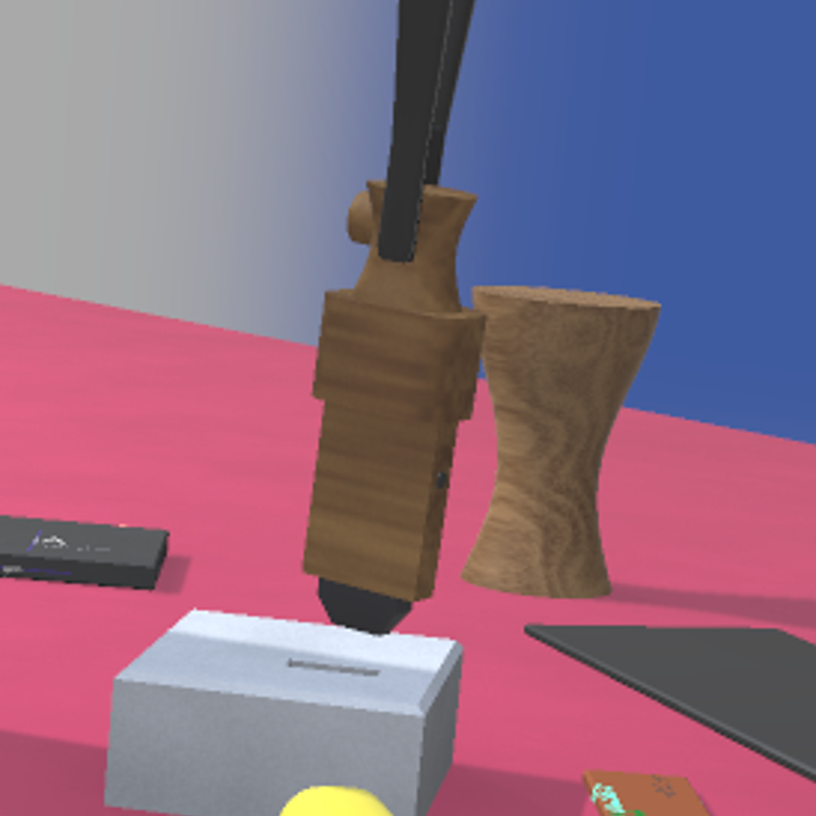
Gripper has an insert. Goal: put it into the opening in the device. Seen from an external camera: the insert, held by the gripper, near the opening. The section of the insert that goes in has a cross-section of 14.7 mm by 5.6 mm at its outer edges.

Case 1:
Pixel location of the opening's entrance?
[333, 667]
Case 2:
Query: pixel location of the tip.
[360, 628]
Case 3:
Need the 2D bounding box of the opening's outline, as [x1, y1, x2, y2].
[285, 658, 380, 676]
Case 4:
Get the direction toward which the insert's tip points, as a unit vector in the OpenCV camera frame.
[-0.13, 0.96, 0.25]
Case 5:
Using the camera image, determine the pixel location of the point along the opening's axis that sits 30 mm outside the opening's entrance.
[350, 485]
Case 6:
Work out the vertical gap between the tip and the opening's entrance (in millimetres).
6.9 mm
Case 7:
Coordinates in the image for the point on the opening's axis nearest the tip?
[337, 625]
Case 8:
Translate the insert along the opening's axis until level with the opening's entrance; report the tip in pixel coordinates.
[356, 670]
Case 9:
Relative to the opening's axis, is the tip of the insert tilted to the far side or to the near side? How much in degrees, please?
Far side, 3°
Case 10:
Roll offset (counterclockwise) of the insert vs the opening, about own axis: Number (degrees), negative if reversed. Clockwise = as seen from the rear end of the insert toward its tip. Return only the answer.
-22
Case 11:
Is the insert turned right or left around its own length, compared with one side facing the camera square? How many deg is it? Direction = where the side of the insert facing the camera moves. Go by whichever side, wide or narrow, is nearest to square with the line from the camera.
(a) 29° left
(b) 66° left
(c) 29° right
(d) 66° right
a
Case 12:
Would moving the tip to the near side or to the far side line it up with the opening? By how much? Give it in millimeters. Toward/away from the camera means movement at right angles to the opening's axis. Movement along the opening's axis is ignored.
Hard to tell from this view: probably between 6.0 mm to the near side and 4.0 mm to the far side. A closer look or another angle would help.
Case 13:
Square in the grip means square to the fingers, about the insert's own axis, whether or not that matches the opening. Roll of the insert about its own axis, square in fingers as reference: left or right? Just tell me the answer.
Left
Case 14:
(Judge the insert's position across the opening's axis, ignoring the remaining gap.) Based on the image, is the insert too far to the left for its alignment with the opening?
No
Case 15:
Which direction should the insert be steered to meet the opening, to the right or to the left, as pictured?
It should be steered to the left.
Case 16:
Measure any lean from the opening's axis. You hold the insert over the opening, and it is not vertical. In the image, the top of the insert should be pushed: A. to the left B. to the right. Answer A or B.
A
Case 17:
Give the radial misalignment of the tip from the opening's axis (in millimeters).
3.9 mm
